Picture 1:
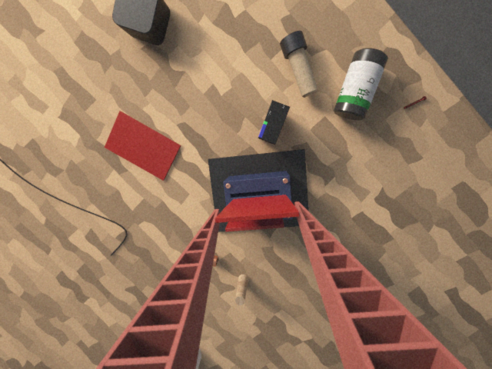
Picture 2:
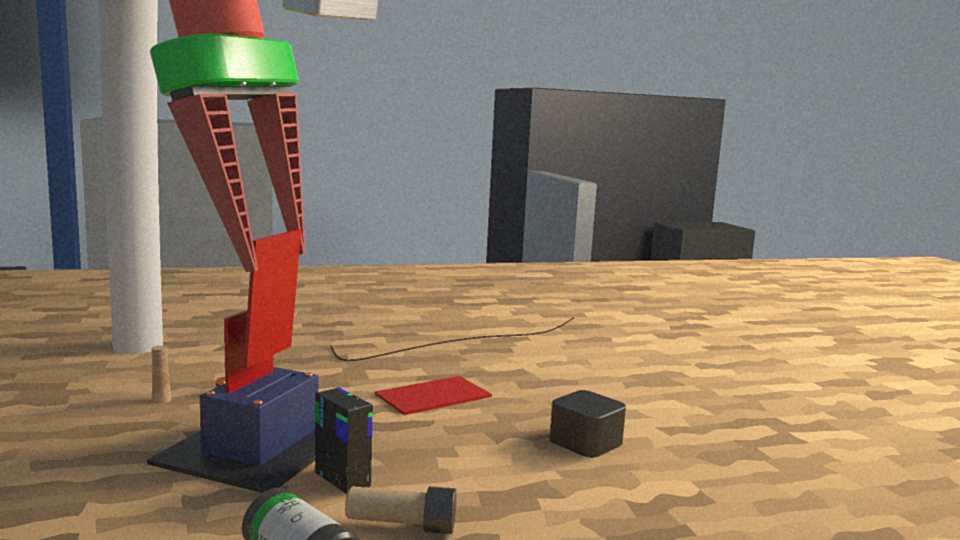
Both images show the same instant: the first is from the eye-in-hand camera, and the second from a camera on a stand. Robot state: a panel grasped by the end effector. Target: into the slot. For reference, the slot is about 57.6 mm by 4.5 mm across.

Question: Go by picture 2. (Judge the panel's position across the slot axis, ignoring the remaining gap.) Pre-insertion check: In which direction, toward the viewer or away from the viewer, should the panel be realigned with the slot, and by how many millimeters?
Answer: Away from the viewer, 5 mm
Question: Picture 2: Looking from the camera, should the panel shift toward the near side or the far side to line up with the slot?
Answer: Far side
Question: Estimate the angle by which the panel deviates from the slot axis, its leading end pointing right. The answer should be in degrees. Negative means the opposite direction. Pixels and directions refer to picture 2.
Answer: -5
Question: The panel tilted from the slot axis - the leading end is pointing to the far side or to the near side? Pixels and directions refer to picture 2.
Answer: Far side
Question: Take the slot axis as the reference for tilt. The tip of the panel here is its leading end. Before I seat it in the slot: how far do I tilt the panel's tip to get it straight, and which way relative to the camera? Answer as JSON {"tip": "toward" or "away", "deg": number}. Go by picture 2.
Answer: {"tip": "toward", "deg": 4}
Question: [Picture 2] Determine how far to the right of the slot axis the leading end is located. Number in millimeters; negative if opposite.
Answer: -3
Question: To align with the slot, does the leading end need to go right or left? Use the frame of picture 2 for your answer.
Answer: Right
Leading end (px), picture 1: (259, 198)
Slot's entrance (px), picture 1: (254, 194)
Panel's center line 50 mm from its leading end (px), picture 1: (258, 206)
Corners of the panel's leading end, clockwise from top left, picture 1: (233, 199), (285, 194), (286, 197), (233, 202)
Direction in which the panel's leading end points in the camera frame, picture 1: [0.08, -0.07, 0.99]
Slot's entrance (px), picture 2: (272, 384)
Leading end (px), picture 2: (268, 356)
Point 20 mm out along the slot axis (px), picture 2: (272, 360)
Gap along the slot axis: 25 mm
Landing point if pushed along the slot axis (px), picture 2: (268, 387)
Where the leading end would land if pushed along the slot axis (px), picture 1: (259, 193)
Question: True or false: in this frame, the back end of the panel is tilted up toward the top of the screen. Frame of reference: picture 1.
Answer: True
